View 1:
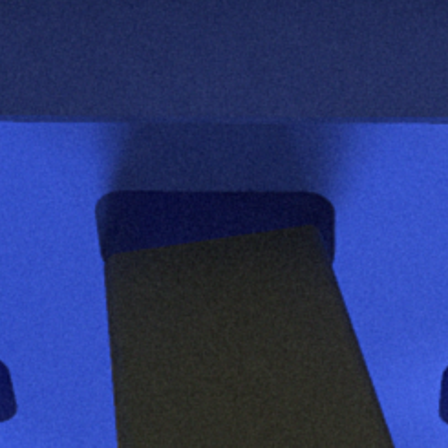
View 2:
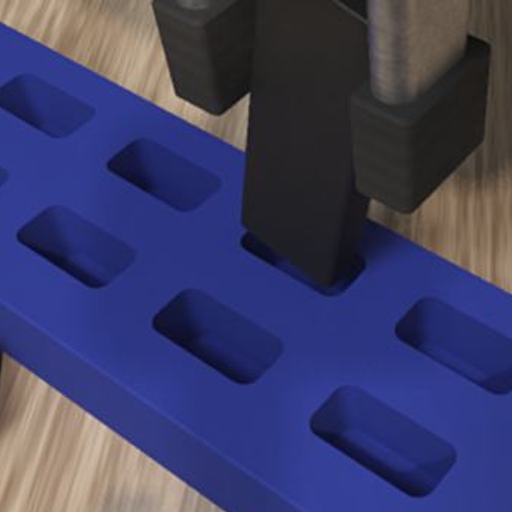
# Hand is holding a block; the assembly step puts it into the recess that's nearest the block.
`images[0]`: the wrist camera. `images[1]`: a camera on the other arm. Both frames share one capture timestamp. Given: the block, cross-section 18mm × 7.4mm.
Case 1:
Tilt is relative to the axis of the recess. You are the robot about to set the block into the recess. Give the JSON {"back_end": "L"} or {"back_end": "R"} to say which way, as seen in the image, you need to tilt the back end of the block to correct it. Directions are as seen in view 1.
{"back_end": "L"}
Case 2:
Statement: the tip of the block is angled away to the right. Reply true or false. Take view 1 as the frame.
false
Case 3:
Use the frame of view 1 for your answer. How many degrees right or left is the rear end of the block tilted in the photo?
13° right.
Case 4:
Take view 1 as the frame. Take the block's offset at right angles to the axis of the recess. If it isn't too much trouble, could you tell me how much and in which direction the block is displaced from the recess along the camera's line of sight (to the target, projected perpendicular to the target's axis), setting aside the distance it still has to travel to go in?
1.0 mm away from the camera
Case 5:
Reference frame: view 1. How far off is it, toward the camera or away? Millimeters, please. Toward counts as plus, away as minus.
-1.0 mm
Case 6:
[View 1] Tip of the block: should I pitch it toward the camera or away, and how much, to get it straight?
Toward, 3°
